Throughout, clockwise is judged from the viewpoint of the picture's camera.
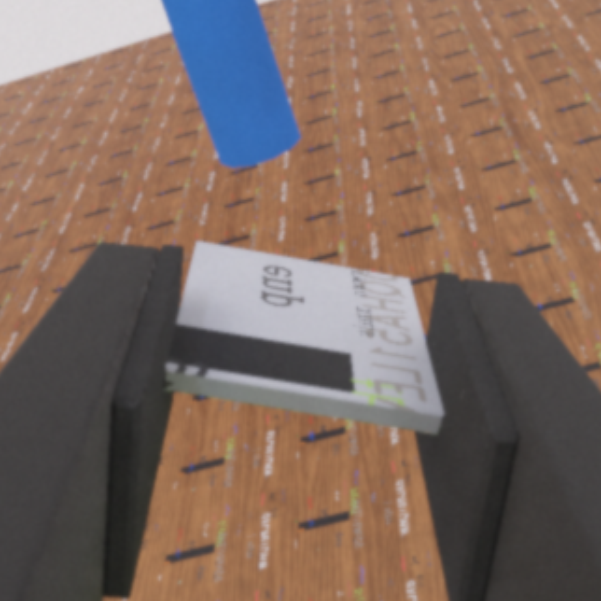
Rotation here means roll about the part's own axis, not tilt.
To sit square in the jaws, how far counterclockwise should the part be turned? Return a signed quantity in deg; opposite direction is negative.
5
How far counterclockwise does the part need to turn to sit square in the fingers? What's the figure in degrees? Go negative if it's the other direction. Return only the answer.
5
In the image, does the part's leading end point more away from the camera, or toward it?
Away
